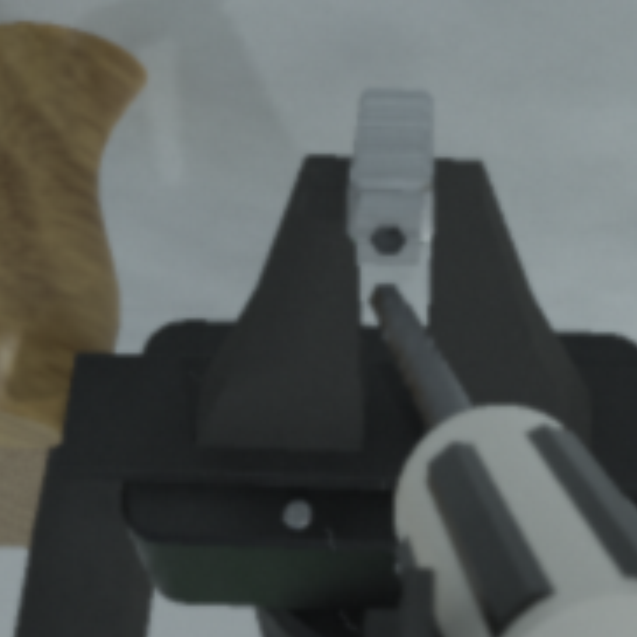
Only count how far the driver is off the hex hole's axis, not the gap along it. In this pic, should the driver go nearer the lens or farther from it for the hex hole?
Nearer

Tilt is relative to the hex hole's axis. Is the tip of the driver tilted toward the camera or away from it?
away

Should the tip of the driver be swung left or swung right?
It should be swung right.
